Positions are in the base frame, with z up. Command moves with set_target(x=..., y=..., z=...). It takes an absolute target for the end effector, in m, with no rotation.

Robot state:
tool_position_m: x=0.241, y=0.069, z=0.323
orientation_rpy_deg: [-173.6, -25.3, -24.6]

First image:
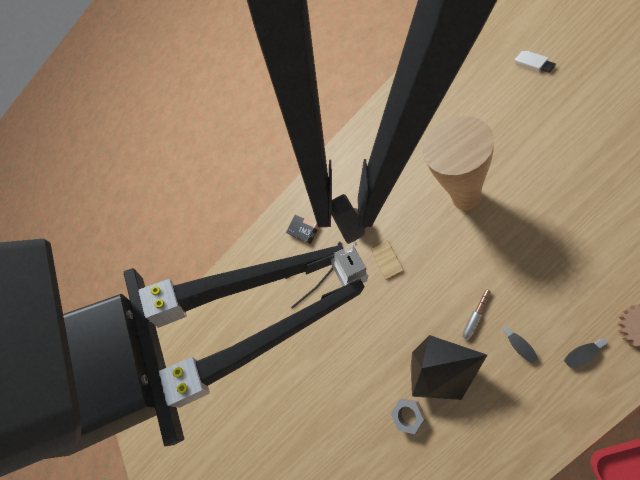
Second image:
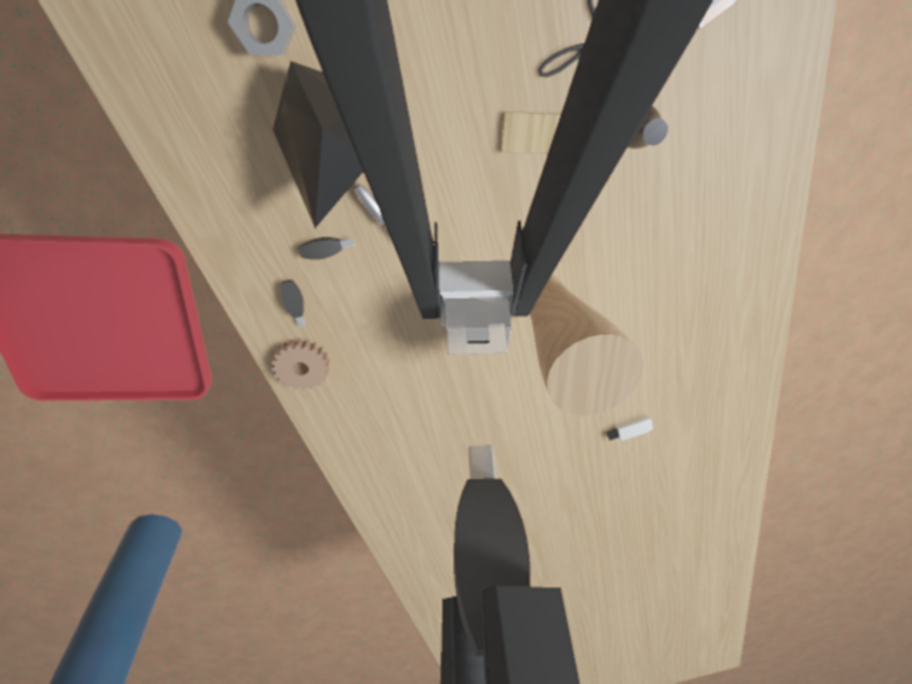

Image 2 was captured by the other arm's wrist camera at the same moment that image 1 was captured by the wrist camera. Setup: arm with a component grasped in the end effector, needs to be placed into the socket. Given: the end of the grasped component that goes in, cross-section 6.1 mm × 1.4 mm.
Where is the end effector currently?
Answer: x=0.241, y=0.069, z=0.323
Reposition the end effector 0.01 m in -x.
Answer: set_target(x=0.231, y=0.069, z=0.323)
